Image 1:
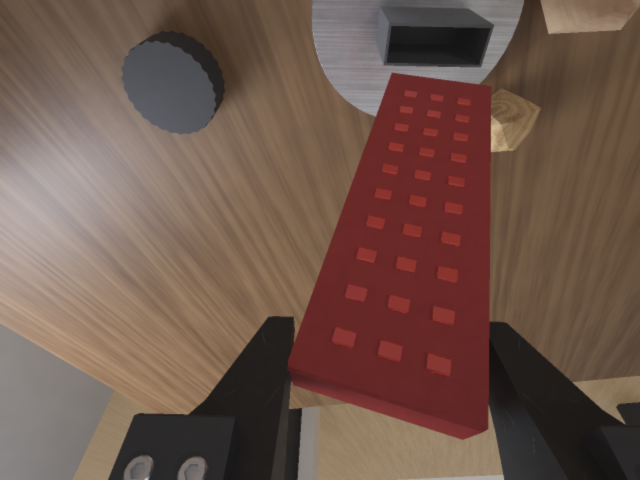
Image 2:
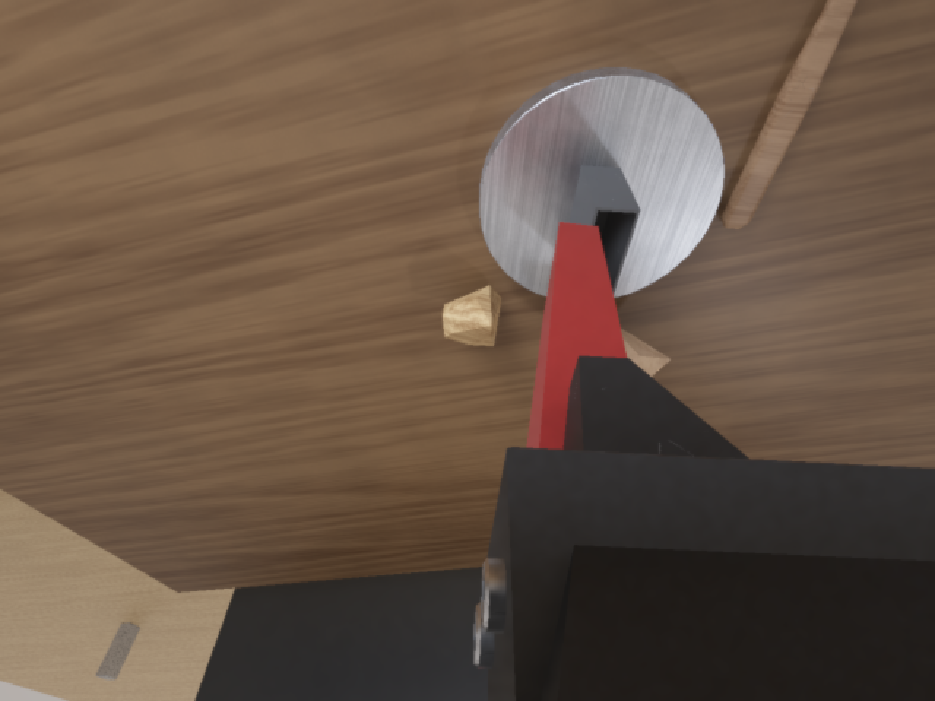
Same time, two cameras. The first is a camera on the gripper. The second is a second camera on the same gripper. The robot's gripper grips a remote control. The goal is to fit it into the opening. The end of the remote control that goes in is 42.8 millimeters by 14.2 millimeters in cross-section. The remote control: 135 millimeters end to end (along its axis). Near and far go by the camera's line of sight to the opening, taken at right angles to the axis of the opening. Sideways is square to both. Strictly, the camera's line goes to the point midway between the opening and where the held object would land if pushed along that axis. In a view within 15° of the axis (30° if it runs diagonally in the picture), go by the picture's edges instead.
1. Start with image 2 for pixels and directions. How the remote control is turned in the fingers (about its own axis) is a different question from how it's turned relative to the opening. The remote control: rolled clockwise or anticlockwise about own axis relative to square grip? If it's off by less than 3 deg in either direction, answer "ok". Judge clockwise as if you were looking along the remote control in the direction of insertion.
ok
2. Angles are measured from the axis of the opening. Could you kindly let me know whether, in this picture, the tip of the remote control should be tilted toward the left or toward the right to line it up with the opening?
The tip should be tilted toward the left.
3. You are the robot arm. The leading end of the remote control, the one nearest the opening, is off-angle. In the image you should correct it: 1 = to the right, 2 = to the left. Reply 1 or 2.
2
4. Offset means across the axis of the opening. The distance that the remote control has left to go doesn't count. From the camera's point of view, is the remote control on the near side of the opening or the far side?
The near side.
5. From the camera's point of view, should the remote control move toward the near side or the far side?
Toward the far side.
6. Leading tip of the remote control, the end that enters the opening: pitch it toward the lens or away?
Toward the lens
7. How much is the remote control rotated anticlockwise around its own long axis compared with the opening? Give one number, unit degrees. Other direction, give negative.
0.0
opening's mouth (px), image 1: (436, 46)
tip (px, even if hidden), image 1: (436, 93)
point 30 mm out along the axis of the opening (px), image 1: (454, 66)
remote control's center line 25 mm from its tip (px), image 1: (430, 125)
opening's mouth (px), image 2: (603, 260)
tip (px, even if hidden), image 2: (568, 278)
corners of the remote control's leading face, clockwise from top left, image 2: (560, 223), (595, 227), (575, 329), (543, 324)
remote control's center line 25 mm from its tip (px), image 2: (568, 302)
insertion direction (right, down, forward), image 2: [0.02, -0.69, 0.73]
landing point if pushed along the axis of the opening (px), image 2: (564, 259)
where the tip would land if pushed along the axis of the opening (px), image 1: (429, 83)
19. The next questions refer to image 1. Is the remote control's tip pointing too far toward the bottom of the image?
No
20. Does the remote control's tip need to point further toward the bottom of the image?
Yes
